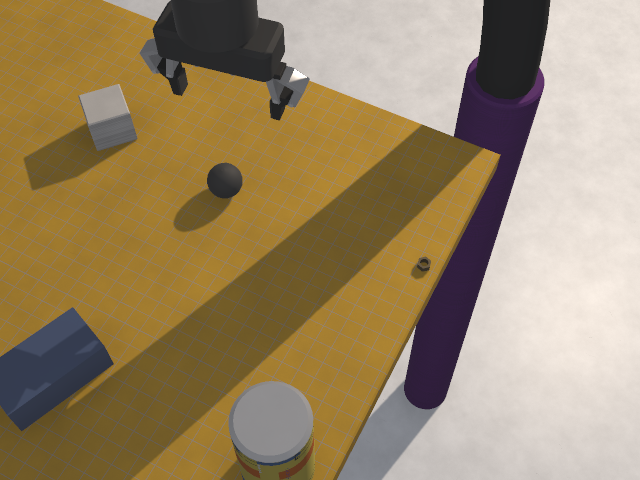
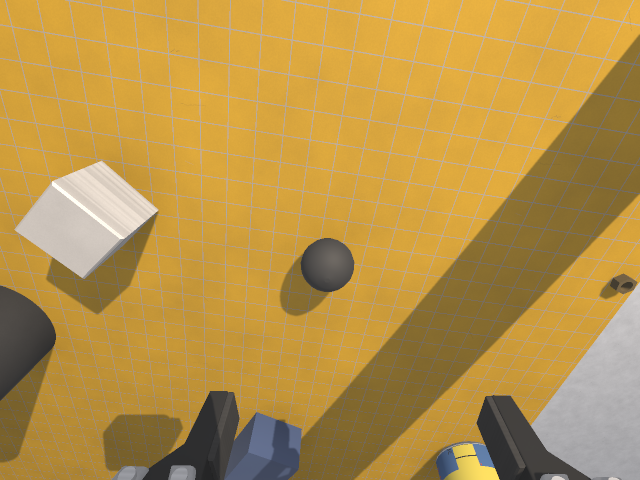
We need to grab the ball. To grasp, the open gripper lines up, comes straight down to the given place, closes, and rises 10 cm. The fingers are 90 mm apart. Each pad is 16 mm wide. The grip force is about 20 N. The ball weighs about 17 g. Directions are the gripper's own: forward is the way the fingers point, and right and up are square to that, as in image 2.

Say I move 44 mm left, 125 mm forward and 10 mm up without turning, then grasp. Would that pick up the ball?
No.

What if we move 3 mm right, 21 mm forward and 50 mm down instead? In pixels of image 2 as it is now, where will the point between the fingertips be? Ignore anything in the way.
(355, 432)

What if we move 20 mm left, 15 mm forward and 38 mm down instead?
(309, 429)

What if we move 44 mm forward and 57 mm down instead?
(347, 398)
